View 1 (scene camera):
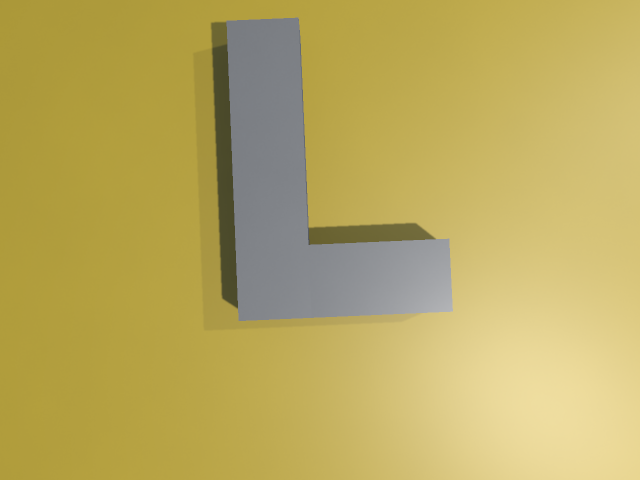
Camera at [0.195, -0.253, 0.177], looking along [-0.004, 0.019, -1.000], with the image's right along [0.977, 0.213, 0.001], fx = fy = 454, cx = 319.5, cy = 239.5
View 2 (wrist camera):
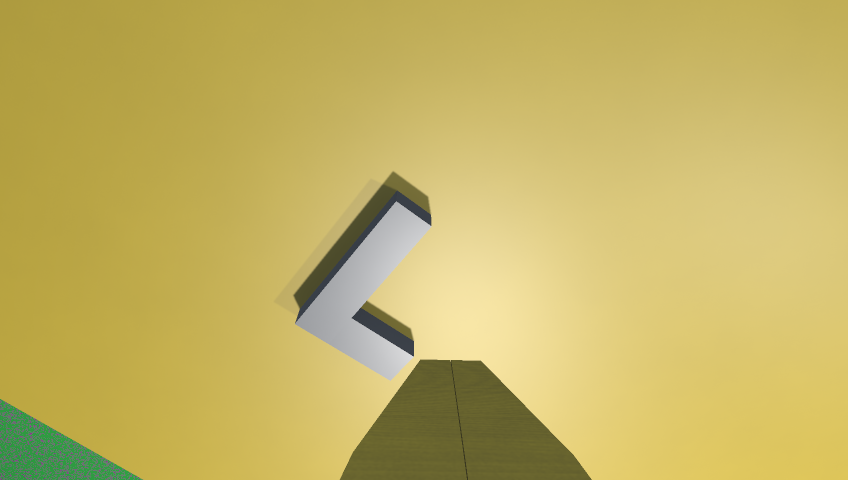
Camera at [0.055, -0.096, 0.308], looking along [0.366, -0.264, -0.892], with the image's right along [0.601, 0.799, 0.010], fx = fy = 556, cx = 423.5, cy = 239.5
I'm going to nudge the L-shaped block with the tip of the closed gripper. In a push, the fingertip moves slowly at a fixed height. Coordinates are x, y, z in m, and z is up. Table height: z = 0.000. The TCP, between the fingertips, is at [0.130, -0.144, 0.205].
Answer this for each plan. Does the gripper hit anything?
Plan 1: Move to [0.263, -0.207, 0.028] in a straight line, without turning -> No
